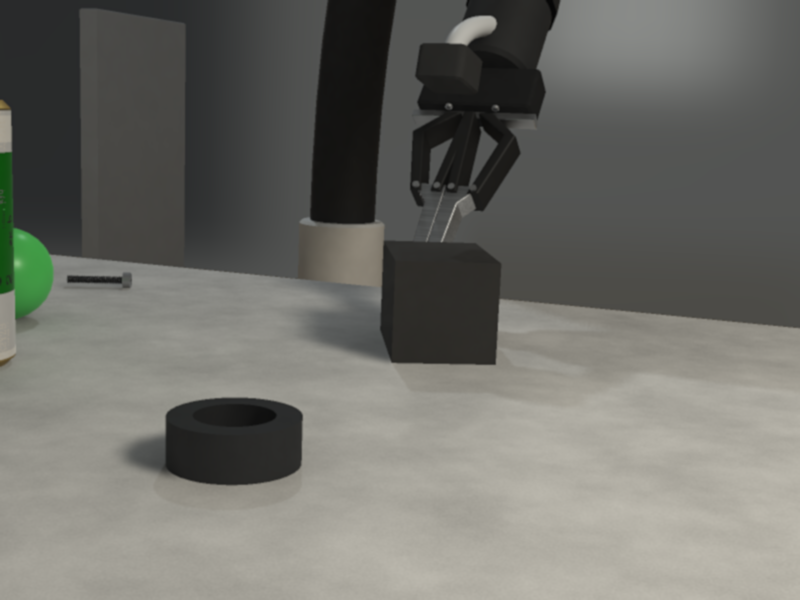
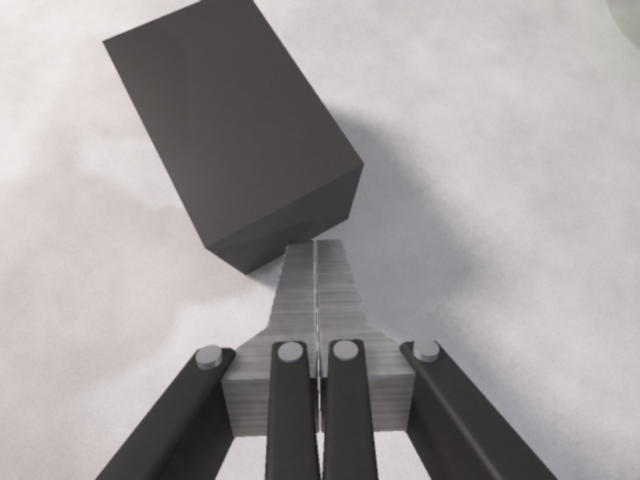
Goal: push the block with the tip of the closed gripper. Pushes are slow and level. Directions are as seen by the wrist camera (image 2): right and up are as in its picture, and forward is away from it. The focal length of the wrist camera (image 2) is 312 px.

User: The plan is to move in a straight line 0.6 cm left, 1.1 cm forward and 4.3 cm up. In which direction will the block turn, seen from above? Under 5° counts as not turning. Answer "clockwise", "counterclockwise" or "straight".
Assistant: counterclockwise
